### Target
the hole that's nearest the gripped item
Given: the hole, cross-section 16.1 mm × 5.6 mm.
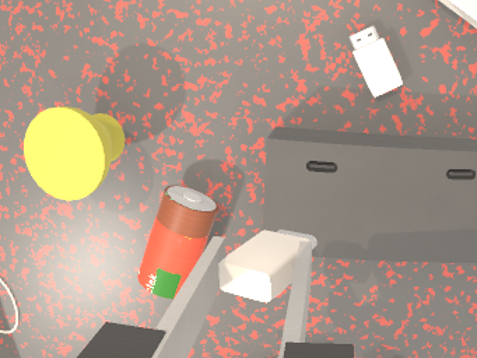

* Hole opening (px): (321, 166)
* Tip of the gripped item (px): (296, 238)
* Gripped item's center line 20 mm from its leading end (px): (269, 260)
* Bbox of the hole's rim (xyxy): [306, 160, 337, 172]
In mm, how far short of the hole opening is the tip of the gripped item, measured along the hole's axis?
Hard to tell from nearly end-on: probably 65 to 94 mm. A side view would help.
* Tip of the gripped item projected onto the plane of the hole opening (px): (309, 175)
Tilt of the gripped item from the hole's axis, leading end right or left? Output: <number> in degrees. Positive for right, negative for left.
21
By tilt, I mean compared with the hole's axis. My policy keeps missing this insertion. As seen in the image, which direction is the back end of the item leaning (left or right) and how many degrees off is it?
Left, 21 degrees
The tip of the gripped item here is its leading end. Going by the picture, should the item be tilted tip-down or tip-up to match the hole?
tip-down
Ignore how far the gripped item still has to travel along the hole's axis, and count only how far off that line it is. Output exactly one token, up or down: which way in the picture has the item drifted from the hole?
down
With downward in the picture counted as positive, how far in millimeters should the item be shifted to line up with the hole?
-4.8 mm
